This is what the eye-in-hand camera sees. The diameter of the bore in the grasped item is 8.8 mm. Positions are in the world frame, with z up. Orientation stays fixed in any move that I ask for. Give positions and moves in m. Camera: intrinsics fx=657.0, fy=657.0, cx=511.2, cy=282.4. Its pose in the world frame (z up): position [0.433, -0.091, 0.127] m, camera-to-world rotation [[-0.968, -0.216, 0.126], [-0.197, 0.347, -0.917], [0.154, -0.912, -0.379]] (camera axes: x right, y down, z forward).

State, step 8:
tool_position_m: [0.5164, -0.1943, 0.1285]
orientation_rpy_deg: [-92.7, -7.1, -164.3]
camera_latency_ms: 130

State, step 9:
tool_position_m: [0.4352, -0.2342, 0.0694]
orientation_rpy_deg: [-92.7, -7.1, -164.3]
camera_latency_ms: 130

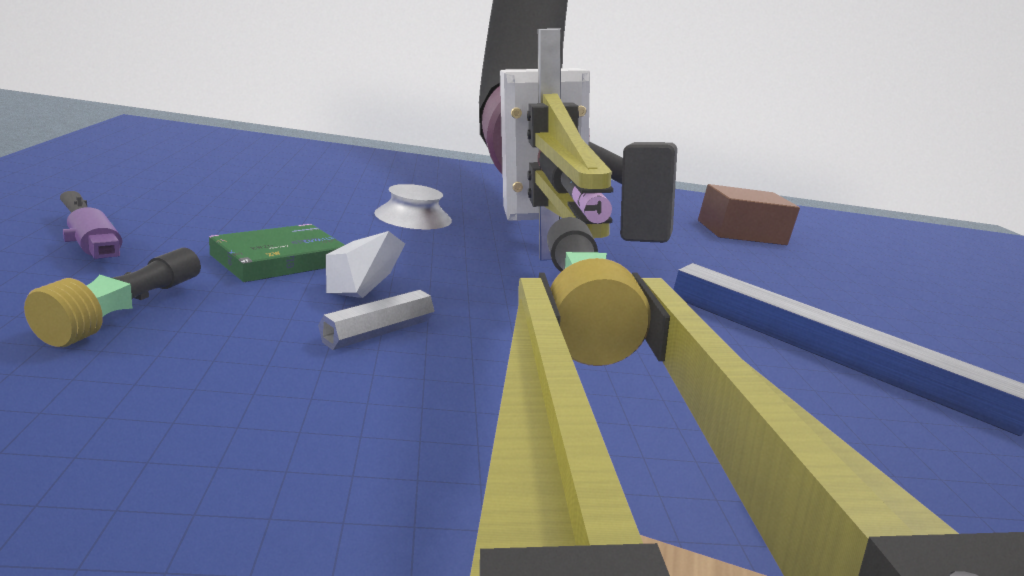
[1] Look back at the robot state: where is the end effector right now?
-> [0.4352, -0.2342, 0.0694]
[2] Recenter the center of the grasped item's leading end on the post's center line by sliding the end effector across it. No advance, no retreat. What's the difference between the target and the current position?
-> [-0.0073, -0.0025, 0.0091]
